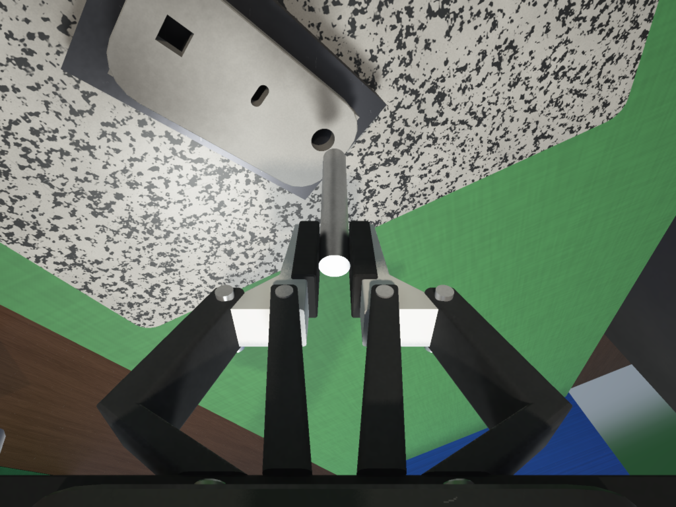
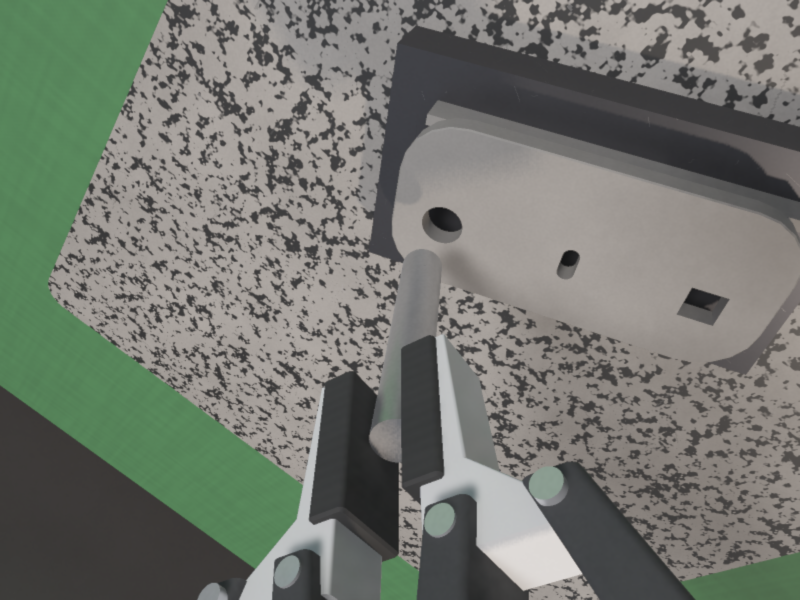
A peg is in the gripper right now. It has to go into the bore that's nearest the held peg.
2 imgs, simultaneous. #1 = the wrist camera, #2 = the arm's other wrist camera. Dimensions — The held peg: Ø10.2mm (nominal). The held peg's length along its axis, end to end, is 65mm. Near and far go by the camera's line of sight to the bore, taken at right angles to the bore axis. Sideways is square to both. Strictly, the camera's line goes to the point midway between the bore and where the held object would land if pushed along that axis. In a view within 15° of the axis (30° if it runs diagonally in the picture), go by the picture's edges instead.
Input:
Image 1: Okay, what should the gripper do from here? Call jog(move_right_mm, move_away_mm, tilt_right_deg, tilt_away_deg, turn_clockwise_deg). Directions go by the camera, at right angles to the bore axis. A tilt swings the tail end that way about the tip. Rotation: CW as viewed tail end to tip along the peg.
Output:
jog(-0.8, 0.7, 14, 7, 0)
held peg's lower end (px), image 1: [334, 158]
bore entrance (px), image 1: [323, 140]
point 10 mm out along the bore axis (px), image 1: [328, 150]
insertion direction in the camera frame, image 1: [-0.27, -0.70, 0.66]
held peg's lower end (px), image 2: [422, 266]
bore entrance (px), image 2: [441, 225]
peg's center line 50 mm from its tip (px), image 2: [405, 387]
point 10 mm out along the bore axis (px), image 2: [431, 244]
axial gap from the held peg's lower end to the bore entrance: 19 mm
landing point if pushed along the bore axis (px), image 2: [442, 228]
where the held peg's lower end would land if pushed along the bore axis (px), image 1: [323, 138]
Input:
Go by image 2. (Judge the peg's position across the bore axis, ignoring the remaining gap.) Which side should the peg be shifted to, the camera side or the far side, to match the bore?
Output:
The camera side, 1 mm.
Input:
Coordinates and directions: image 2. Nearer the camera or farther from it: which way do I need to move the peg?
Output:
Nearer the camera.
